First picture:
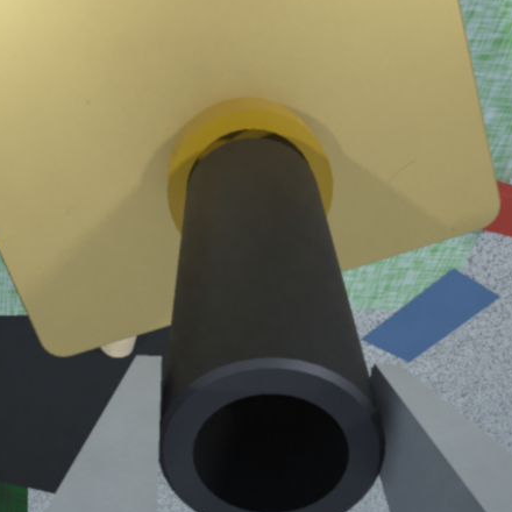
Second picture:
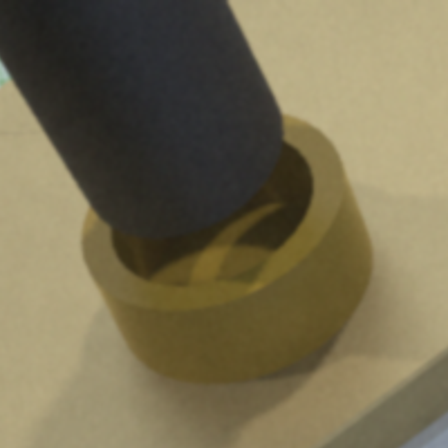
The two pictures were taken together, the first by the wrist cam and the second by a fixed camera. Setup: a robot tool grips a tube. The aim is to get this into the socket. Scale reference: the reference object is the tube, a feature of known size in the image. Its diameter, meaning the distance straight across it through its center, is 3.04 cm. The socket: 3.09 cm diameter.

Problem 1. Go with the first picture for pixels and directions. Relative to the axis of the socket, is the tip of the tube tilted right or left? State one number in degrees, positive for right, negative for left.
5
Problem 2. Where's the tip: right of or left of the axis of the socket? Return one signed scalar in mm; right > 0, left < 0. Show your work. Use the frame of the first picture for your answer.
Tip at [251, 201], socket at [250, 192]
Gap along the axis ≈ 10.6 mm
Pushed straight in, it lands at [247, 187]
Its miss has a component of 1.0 px left
Scale that way ≈ 4.18 px/mm
Offset = 1.0 / 4.18 = 0.2 mm
So: -0.2
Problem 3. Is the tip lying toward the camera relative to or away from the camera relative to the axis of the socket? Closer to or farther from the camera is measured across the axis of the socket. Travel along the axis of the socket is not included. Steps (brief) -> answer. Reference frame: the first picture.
The first picture: tip at [251, 201], socket at [250, 192]
The second picture: tip at [182, 151], socket at [211, 207]
Let g be the gap along the axis, d the offset away from the first picture's camera, and s the offset to the right in the first picture
s ≈ -0.2 mm
In the first picture it looks 2.1 mm out along the axis: 0.31 g + 0.95 d = 2.1
In the second picture it looks 8.8 mm out along the axis: 0.76 g - 0.62 d + 0.18 s = 8.8
Solving: g = 10.6 mm, d = -1.3 mm
So: toward
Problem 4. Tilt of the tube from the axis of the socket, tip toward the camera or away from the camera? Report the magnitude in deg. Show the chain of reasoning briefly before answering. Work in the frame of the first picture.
Tip at [251, 201]
50 mm back along its center line: [260, 318]
If it were straight, that would be at [279, 291]
The difference has a component of 21.9 px away from the camera
At about 5.32 px/mm, that's 21.9 / 5.32 = 4.1 mm
Its rear end leans asin(4.1 / 50) = 5° that way, so its tip points toward the camera
So: toward, 5 degrees
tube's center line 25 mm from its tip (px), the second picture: [116, 32]
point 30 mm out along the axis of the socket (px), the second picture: [141, 50]
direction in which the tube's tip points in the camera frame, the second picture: [0.28, 0.48, 0.83]
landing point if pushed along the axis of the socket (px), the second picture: [205, 204]
